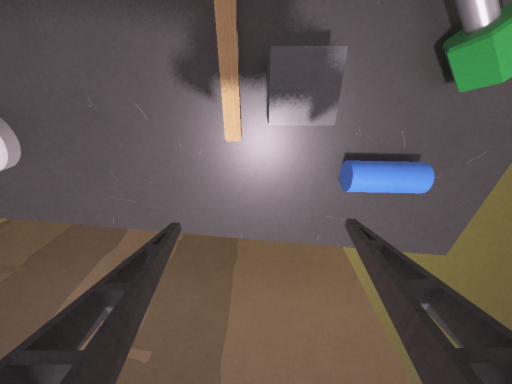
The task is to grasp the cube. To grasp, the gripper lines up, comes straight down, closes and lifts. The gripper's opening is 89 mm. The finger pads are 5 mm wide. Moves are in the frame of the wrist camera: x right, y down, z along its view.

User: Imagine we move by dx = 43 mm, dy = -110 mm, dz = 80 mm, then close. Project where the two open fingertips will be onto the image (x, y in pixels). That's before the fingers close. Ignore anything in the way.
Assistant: (257, 92) and (355, 88)

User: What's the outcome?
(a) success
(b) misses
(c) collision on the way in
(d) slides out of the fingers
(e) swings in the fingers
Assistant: a
